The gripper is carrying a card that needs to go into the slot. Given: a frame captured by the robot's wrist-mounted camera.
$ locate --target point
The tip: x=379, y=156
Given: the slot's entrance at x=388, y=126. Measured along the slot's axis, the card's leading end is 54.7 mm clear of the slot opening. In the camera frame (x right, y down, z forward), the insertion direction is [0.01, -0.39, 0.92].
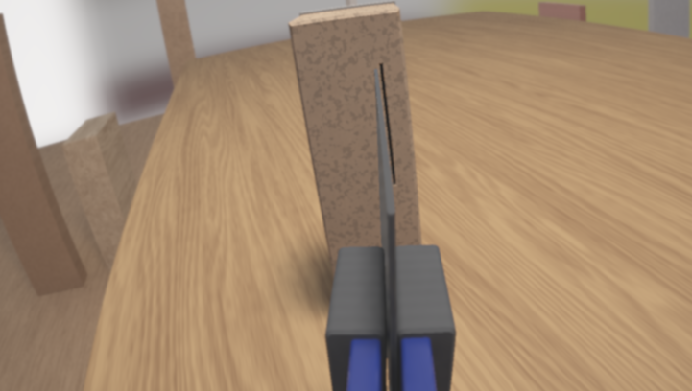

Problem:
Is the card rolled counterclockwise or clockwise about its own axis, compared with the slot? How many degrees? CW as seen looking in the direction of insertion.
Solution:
Clockwise, 4°
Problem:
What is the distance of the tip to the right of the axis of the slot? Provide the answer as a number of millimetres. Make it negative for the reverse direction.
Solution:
-4.4
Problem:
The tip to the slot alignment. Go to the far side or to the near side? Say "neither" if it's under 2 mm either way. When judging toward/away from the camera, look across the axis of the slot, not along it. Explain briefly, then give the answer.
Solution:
Tip at x=379, y=156, slot at x=388, y=126
Gap along the axis ≈ 54.7 mm
Pushed straight in, it lands at x=375, y=108
Its miss has a component of 20.2 px to the near side
Scale that way ≈ 2.28 px/mm
Offset = 20.2 / 2.28 = 8.9 mm
So: Far side
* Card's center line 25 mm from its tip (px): x=381, y=192
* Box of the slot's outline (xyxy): [379, 65, 396, 183]
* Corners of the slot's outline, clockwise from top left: x=379, y=66, x=382, y=65, x=396, y=182, x=392, y=183
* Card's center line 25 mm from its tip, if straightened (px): x=382, y=192
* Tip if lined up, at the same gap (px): x=396, y=181
